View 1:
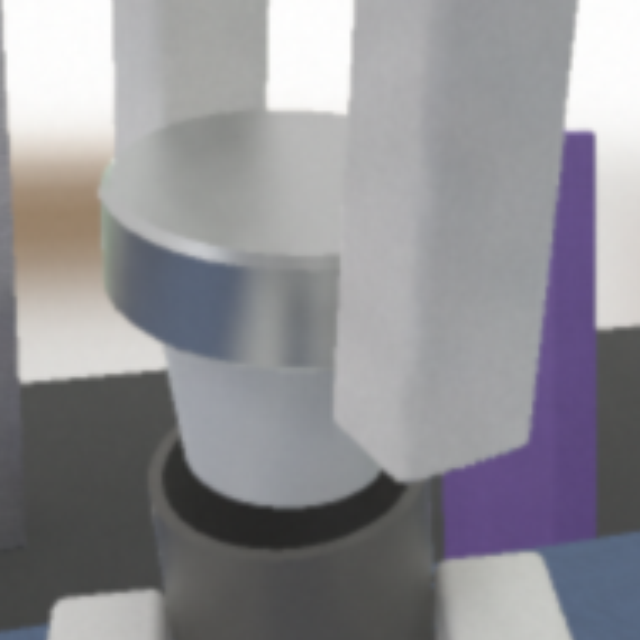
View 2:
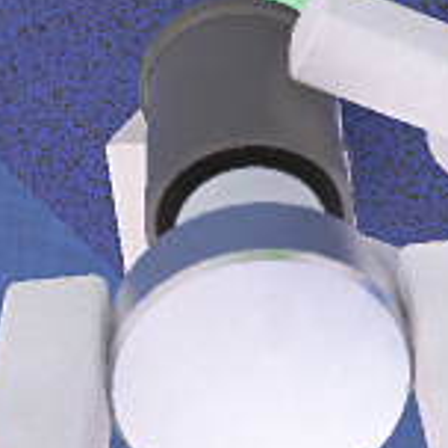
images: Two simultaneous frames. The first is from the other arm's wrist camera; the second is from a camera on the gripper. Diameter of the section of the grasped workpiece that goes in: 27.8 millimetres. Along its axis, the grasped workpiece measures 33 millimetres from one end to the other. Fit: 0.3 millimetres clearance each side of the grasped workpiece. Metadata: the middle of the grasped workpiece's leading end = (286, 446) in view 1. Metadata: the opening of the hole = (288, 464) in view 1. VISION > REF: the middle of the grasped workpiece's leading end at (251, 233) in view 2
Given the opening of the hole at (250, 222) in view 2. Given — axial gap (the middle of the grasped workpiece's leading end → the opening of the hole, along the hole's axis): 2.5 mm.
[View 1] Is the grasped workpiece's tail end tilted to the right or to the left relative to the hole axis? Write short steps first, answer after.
Leading end at (286, 446)
30 mm back along its center line: (293, 200)
If it were straight, that would be at (262, 209)
The difference has a component of 31.7 px to the right
At about 9.84 px/mm, that's 31.7 / 9.84 = 3.2 mm
Its tail end leans asin(3.2 / 30) = 6° that way, so its leading end points to the left
Final answer: Right
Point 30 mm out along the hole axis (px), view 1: (265, 231)
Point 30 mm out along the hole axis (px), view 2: (262, 376)
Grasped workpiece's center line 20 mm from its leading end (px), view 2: (258, 319)
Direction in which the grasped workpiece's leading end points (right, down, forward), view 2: [-0.11, -0.38, 0.92]
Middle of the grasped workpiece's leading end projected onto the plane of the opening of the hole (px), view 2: (250, 222)
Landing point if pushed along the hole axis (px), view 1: (288, 464)
